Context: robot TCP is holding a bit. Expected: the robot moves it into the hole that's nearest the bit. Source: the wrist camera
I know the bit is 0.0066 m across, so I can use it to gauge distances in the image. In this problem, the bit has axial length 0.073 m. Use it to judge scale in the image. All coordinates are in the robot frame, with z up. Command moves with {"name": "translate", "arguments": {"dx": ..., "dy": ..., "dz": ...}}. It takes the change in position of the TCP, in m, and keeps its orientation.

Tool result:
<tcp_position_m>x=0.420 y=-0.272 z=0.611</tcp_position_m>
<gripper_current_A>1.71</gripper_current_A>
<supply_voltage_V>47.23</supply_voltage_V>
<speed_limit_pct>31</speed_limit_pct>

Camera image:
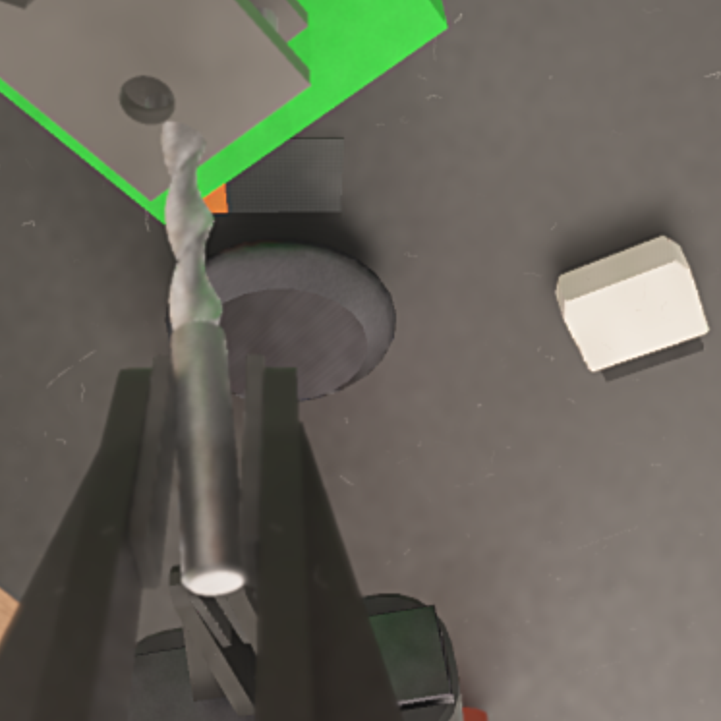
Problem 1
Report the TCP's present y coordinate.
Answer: -0.272
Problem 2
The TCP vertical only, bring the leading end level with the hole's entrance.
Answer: {"name": "translate", "arguments": {"dx": 0.000, "dy": 0.000, "dz": -0.009}}
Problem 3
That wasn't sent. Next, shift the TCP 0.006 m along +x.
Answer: {"name": "translate", "arguments": {"dx": 0.006, "dy": 0.000, "dz": 0.000}}
